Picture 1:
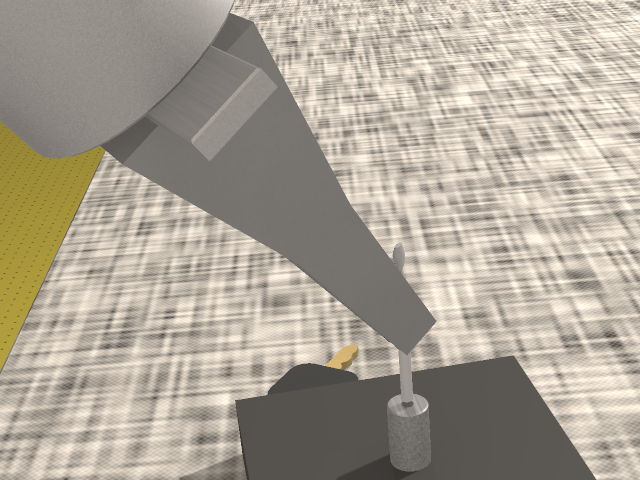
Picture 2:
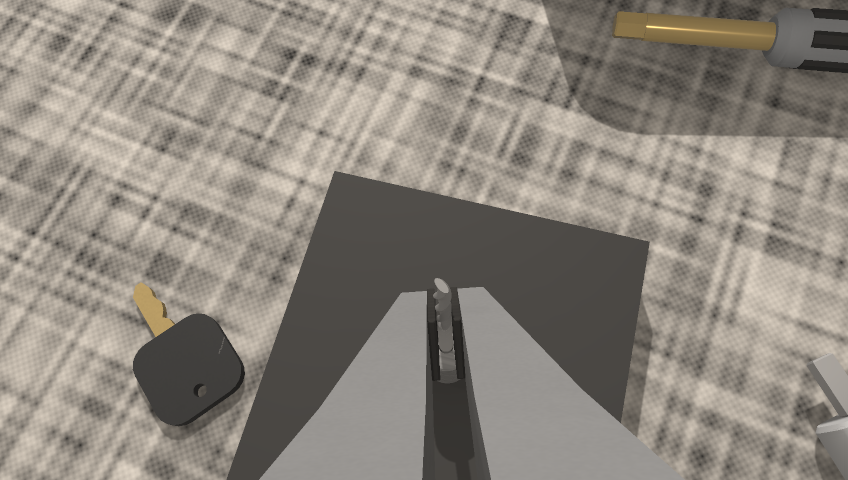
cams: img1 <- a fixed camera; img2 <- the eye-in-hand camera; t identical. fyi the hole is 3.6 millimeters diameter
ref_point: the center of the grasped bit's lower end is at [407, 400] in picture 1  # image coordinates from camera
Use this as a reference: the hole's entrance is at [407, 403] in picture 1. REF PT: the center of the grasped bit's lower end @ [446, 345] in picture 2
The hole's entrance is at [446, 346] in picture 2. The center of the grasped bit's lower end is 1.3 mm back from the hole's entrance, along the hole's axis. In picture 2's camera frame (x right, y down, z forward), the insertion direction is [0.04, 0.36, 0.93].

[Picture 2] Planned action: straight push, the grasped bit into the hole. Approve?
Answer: Yes. It's lined up and straight, so push it straight in.
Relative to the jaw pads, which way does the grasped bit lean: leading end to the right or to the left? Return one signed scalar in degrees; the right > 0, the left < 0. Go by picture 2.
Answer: 0.0
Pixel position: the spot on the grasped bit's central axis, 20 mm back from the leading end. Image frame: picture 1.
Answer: [403, 339]
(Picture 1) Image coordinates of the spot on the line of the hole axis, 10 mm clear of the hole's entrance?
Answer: [405, 373]
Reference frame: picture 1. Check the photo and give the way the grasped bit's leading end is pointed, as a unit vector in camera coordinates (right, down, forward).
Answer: [0.08, 0.91, 0.41]
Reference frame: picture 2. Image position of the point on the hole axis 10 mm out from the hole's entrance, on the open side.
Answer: [445, 337]
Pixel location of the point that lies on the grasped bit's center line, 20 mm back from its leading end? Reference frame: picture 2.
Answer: [444, 325]
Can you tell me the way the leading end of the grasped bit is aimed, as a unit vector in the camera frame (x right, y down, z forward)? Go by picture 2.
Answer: [0.04, 0.36, 0.93]
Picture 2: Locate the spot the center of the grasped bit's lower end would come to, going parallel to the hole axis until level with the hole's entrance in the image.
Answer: [446, 346]
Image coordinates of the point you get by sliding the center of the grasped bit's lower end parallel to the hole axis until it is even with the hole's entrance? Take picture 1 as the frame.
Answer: [407, 403]
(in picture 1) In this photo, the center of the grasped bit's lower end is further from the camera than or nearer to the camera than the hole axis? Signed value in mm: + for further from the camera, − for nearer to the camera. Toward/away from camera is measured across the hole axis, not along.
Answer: 0.0
